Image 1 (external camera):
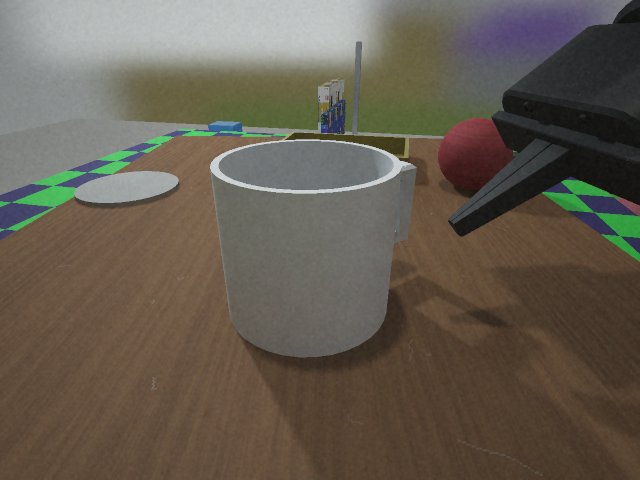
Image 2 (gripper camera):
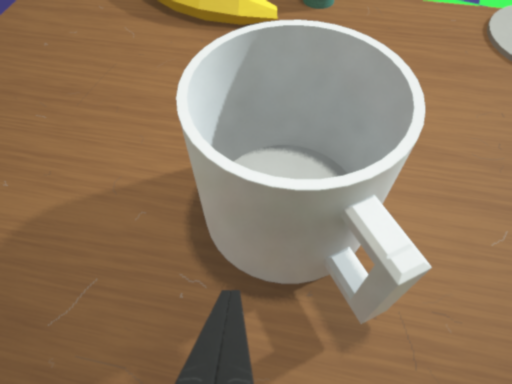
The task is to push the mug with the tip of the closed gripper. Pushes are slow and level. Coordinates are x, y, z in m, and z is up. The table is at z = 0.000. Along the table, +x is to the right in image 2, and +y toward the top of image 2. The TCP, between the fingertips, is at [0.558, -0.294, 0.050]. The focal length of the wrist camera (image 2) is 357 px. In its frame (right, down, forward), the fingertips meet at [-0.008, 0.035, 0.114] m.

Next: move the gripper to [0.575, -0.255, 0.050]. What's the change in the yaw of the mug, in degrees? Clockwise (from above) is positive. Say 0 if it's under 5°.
0

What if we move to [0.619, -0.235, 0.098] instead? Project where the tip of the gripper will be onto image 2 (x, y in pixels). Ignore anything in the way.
[433, 55]

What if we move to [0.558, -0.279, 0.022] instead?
[237, 285]

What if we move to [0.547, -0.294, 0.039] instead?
[200, 310]

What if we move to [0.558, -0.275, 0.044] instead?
[234, 254]

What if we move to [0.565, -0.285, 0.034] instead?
[254, 290]

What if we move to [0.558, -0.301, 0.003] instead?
[236, 352]
